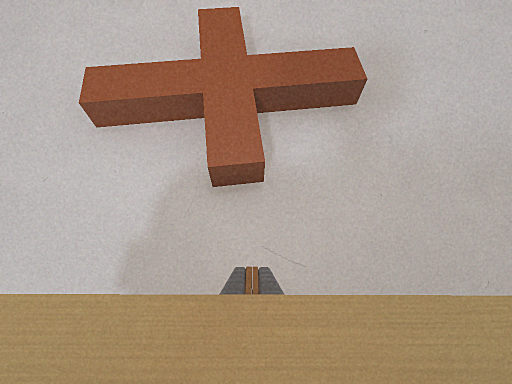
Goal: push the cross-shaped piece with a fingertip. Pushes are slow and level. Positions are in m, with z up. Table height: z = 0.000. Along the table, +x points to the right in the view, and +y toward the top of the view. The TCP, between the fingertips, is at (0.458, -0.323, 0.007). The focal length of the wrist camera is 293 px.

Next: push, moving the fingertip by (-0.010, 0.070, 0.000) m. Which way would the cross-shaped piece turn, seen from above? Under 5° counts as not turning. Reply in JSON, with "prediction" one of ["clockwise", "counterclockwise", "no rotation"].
{"prediction": "no rotation"}
